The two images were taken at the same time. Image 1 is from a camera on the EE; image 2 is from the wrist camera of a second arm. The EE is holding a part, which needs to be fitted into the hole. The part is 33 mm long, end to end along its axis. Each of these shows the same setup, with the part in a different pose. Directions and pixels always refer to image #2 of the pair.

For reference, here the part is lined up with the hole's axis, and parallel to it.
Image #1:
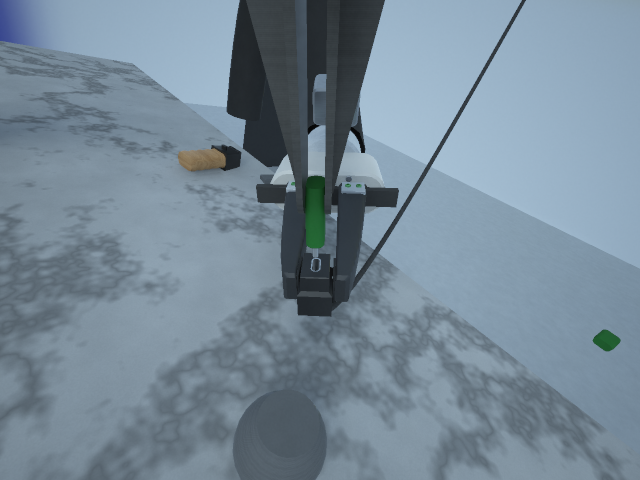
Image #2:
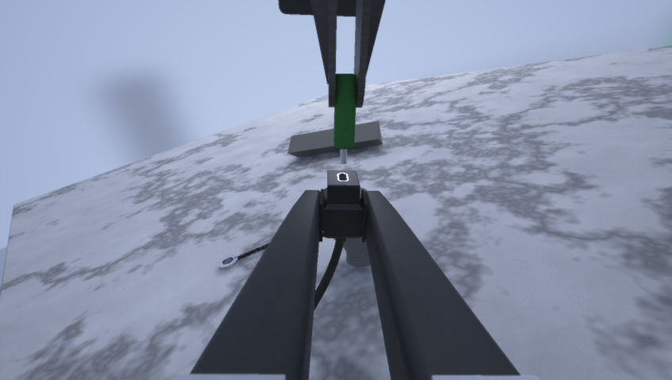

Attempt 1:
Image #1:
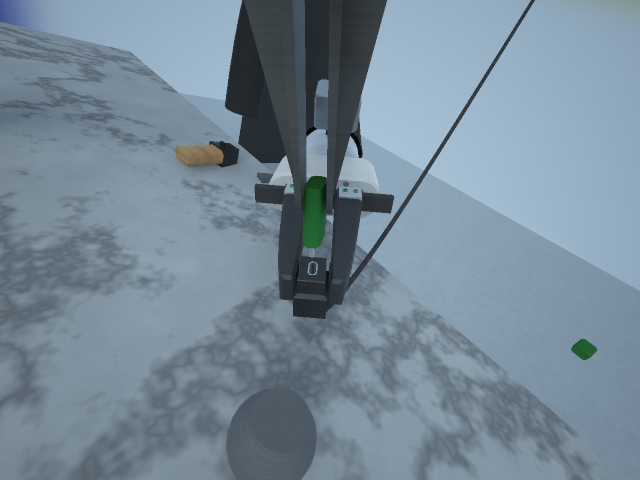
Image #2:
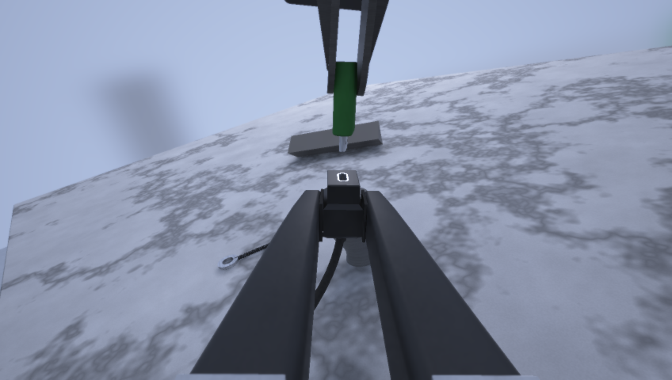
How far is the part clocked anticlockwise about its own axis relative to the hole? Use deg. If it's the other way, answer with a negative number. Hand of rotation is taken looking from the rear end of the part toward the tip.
-11
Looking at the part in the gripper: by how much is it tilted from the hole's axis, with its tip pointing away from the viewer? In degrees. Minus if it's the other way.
0
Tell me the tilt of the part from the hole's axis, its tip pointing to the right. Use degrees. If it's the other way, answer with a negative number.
-1
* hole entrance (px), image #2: (342, 177)

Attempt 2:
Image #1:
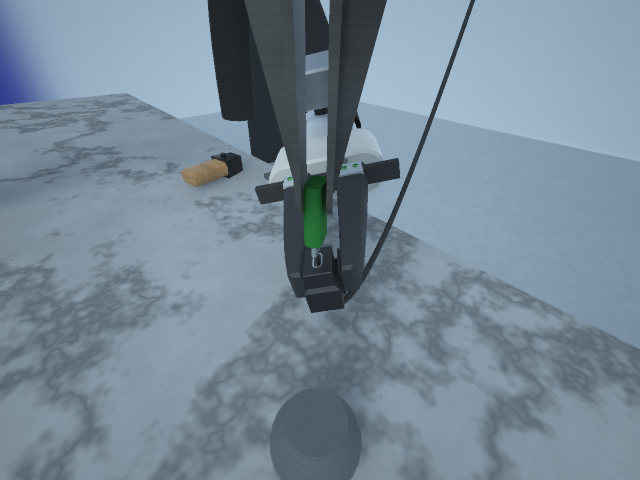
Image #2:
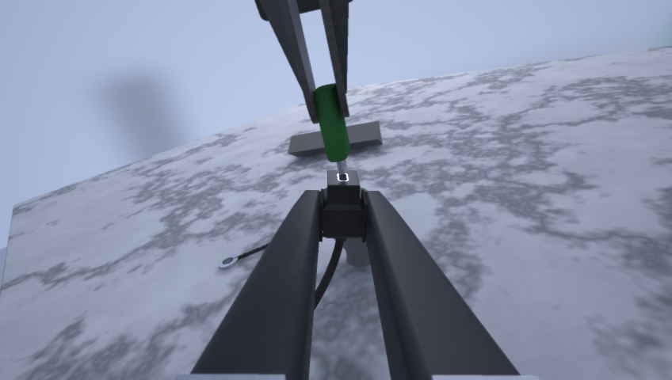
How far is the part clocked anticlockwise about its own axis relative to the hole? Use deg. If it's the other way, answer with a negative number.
-13
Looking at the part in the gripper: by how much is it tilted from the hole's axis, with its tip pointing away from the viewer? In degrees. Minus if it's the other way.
4
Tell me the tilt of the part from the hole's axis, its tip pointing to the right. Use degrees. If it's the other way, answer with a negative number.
13
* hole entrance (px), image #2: (342, 177)
